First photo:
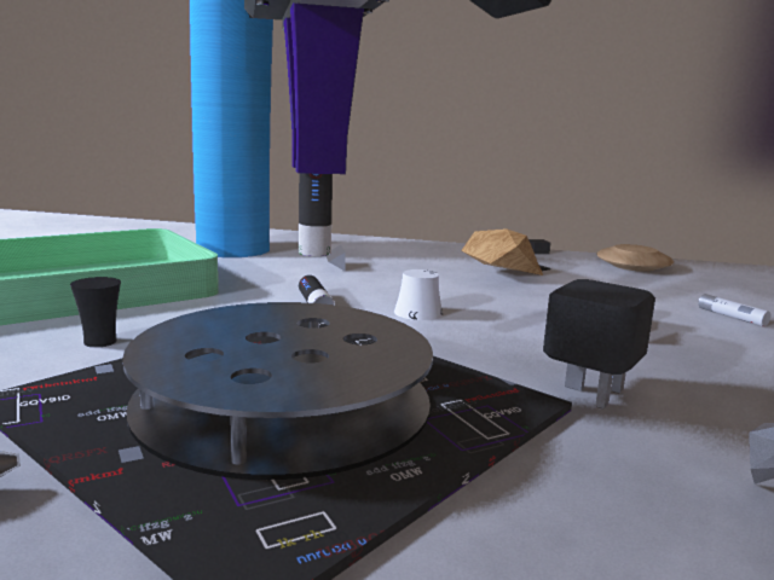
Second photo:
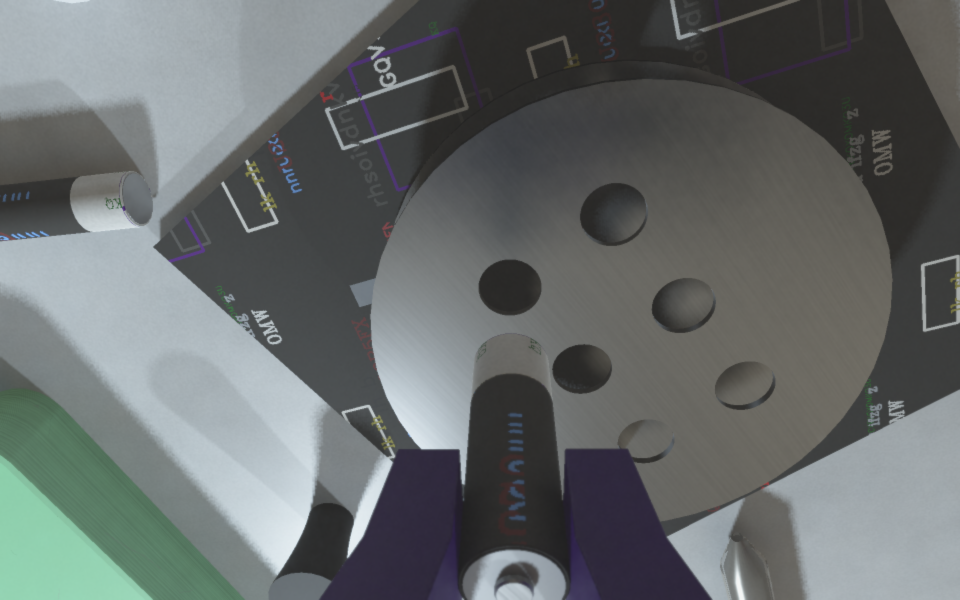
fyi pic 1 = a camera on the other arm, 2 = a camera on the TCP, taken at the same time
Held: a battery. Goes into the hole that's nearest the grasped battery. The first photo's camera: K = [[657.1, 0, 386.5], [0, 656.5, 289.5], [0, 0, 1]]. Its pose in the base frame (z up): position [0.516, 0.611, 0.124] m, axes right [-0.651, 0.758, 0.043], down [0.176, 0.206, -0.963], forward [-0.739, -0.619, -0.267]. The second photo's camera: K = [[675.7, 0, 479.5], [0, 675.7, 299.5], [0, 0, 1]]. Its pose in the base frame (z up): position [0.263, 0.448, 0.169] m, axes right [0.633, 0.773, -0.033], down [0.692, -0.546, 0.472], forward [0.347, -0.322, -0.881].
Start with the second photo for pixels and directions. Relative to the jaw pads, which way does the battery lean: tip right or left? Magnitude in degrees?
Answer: 0°
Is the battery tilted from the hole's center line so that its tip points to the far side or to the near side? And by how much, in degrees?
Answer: 0°
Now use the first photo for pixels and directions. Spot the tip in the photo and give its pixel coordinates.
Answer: (314, 253)
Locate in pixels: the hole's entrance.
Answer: (313, 322)
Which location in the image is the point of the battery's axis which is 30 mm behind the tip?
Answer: (315, 185)
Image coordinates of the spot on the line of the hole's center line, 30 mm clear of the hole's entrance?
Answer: (314, 258)
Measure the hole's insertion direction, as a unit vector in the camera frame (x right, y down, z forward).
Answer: [-0.04, 0.96, 0.27]
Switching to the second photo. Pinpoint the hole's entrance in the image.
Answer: (509, 288)
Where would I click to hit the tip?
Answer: (511, 364)
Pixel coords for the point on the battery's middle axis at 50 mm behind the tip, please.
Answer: (513, 586)
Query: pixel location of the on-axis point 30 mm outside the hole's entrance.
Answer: (510, 358)
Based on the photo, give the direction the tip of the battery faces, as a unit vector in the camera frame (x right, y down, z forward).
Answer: [0.03, -0.47, 0.88]
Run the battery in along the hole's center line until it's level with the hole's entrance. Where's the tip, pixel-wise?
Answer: (510, 287)
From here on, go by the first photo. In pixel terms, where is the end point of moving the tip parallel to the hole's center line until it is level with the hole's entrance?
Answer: (313, 322)
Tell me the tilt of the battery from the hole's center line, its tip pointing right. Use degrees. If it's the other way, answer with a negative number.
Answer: 0
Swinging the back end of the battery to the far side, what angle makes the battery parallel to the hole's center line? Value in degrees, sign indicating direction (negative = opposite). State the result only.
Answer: 0
